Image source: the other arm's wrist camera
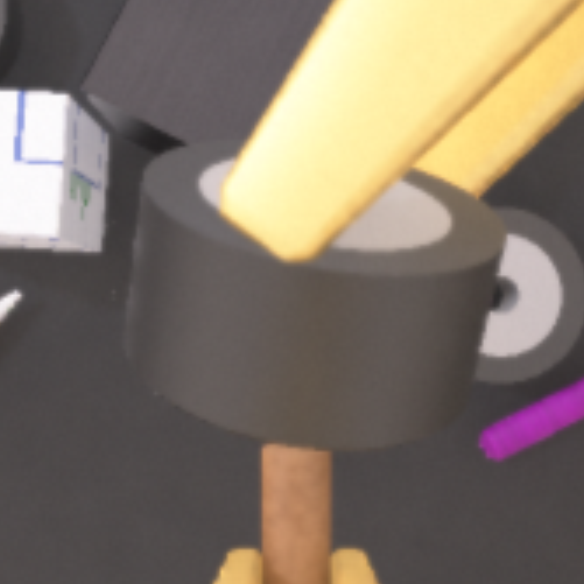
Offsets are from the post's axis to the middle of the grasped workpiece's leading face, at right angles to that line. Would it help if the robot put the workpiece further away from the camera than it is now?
Yes
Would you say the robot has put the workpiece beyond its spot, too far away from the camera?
No
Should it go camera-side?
No.
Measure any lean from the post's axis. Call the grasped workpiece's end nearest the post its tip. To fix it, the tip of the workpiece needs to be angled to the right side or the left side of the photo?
It needs to be angled to the right side.
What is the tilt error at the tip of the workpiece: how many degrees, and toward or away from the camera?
19° away from the camera
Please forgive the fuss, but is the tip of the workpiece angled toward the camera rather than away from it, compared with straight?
No
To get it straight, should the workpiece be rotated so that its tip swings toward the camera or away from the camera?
Toward the camera
